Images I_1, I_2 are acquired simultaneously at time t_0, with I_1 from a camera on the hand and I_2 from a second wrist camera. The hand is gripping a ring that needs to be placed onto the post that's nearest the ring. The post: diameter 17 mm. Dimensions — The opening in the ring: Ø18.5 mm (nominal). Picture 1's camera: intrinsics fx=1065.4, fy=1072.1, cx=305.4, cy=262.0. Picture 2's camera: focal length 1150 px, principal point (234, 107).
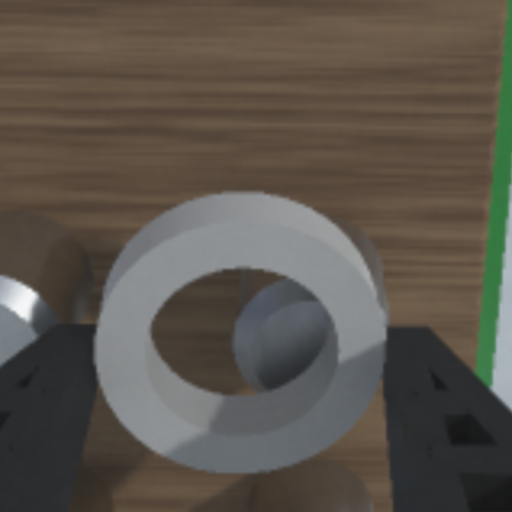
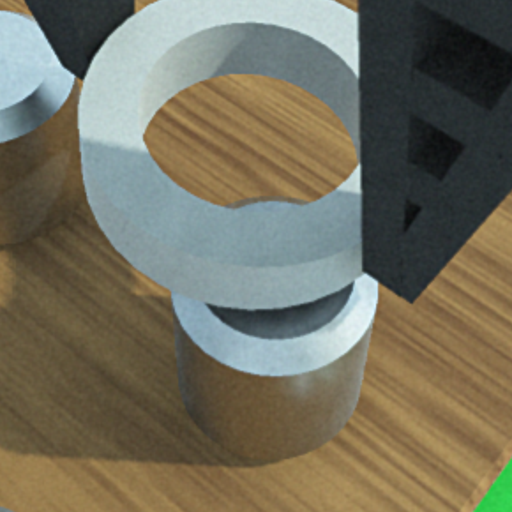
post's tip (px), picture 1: (312, 355)
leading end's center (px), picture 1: (240, 318)
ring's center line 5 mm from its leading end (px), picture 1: (241, 344)
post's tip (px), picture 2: (274, 267)
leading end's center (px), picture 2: (248, 160)
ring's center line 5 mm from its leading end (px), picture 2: (253, 126)
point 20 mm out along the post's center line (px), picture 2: (282, 108)
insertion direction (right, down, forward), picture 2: [0.00, 0.64, 0.77]
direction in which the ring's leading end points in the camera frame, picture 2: [-0.06, 0.59, 0.80]
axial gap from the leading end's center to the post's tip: 0.2 cm
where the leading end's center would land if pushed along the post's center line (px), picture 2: (248, 176)
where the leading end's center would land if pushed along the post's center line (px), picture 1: (241, 307)
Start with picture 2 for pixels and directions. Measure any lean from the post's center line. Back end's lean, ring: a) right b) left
a
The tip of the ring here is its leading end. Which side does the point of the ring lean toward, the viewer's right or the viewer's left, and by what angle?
The viewer's left, 3.8°
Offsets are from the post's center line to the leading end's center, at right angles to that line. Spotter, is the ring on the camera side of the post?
No
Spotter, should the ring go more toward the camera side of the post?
Yes
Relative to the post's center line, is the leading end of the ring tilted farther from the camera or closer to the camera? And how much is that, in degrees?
farther, 3.3°
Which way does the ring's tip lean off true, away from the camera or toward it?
Away
